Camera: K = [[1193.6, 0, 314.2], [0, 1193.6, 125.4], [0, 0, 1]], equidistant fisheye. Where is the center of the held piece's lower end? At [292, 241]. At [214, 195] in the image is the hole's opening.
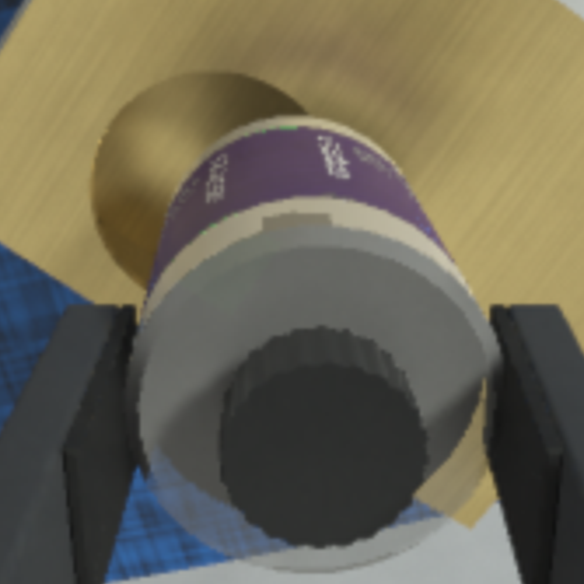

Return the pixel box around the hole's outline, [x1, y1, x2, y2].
[90, 71, 340, 312]
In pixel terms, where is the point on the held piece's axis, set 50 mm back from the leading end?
[305, 332]
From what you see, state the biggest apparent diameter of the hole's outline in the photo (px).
252 px
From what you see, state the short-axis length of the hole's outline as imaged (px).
239 px
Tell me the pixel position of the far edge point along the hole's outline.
[197, 310]
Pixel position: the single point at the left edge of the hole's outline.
[90, 174]
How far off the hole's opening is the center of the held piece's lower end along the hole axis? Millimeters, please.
11.4 mm
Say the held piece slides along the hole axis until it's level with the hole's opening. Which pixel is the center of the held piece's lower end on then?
[293, 222]
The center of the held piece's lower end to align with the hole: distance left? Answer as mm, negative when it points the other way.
+16.3
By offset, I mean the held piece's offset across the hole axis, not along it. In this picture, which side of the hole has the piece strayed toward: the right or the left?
It has strayed toward the right.
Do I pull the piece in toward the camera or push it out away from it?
Pull it in toward the camera, 2.9 mm.
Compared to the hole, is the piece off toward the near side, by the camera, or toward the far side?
Toward the far side, 2.9 mm.
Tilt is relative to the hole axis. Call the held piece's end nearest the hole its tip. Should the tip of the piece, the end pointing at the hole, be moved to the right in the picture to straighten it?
Yes
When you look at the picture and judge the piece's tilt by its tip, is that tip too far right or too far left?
The tip is too far left.
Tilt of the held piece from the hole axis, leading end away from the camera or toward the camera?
away
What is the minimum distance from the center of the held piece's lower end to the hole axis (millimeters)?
16.6 mm
